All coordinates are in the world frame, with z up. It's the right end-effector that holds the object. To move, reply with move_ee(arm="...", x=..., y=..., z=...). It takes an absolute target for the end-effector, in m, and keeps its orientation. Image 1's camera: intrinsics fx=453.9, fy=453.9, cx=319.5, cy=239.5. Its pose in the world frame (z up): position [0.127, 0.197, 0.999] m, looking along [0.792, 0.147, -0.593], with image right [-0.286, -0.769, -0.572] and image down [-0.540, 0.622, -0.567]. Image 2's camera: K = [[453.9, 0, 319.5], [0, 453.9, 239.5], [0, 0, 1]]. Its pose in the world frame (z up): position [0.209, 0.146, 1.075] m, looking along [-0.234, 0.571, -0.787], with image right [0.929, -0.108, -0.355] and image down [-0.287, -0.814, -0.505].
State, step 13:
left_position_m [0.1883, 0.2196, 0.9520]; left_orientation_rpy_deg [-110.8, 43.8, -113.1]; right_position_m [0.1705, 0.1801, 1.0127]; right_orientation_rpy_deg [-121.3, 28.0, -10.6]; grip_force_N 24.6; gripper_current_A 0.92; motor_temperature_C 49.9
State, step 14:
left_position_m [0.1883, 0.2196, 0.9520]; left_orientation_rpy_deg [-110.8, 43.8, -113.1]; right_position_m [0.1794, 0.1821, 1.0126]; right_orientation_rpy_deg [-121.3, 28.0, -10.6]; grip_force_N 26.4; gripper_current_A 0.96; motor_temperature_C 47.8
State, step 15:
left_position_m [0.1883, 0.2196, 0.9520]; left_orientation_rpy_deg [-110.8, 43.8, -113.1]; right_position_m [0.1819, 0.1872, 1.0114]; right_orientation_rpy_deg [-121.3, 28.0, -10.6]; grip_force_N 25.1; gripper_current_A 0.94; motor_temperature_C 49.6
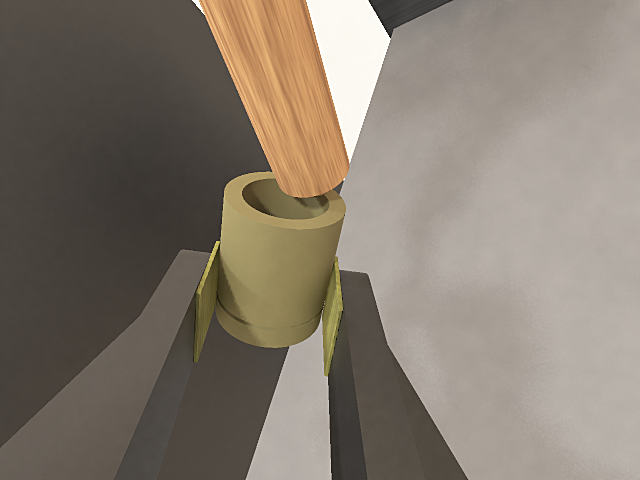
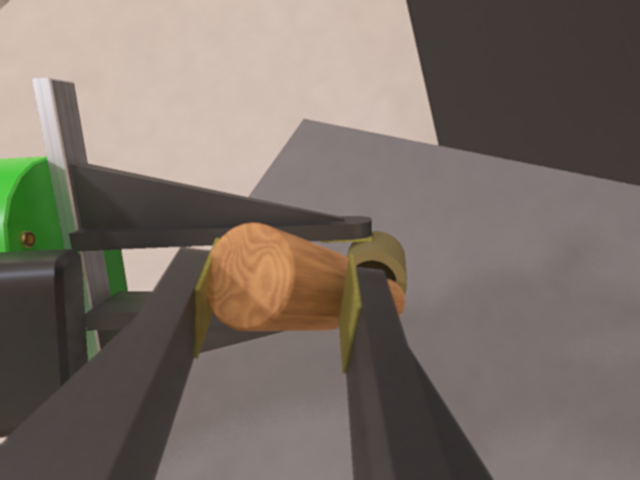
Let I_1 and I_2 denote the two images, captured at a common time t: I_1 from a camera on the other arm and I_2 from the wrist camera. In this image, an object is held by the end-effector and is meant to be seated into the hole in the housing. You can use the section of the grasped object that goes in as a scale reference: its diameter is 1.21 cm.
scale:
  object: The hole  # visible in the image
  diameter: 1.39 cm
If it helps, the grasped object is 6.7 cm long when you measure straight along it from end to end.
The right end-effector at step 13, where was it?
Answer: [0.1705, 0.1801, 1.0127]
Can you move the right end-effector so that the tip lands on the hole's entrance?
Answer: move_ee(arm="right", x=0.1795, y=0.1925, z=1.0137)
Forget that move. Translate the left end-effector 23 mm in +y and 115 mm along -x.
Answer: move_ee(arm="left", x=0.0733, y=0.2426, z=0.9520)
